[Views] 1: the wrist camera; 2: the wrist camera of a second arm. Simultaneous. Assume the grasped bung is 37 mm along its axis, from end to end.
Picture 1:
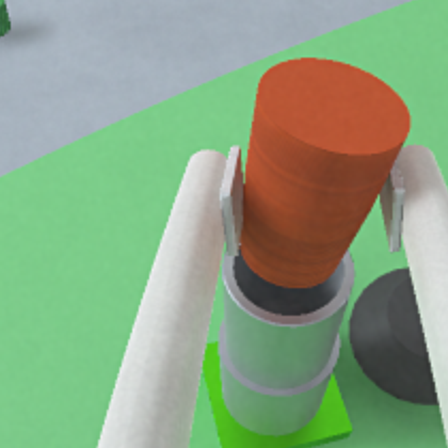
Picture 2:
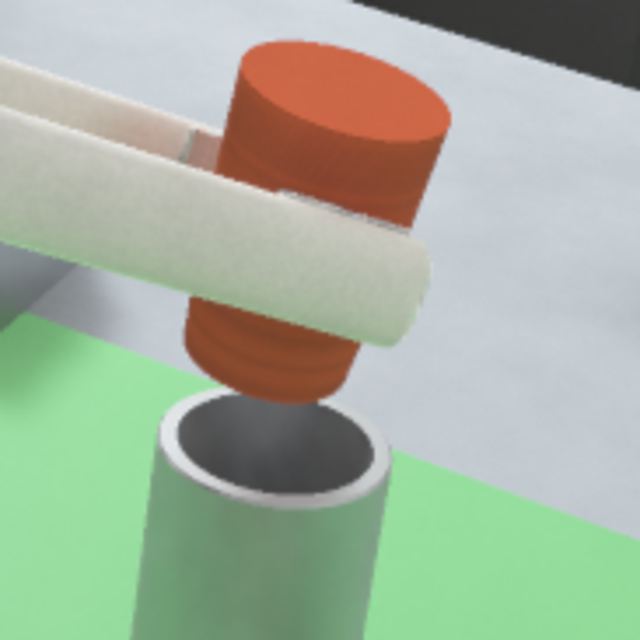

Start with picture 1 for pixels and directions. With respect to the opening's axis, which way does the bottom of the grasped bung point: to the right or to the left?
left
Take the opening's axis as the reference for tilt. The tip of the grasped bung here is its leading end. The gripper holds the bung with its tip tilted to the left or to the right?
The tip is tilted to the left.
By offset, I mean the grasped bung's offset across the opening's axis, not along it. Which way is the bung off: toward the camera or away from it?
Toward the camera, 2.9 mm.
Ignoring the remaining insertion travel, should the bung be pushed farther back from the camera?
Yes.
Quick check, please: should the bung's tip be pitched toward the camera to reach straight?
No
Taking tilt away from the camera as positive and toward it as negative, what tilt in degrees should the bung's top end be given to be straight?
-5.8°
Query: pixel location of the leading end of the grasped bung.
x=290, y=246
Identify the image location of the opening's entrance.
x=289, y=266
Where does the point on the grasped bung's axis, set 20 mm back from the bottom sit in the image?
x=312, y=175
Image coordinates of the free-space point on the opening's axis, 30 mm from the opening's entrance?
x=300, y=176
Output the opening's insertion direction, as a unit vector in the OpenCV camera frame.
[-0.08, 0.67, 0.74]
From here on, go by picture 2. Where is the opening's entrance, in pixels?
x=275, y=441
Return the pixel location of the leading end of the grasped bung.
x=265, y=353
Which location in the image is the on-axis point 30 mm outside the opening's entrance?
x=308, y=219
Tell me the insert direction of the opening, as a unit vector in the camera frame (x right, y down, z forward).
[-0.15, 0.95, 0.26]
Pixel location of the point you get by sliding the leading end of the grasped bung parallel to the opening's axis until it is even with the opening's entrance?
x=252, y=440
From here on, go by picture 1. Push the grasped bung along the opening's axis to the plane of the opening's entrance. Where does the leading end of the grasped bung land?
x=286, y=277
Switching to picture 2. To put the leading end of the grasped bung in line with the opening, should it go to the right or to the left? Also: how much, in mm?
2.9 mm right
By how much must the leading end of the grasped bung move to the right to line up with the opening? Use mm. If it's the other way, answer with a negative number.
2.9
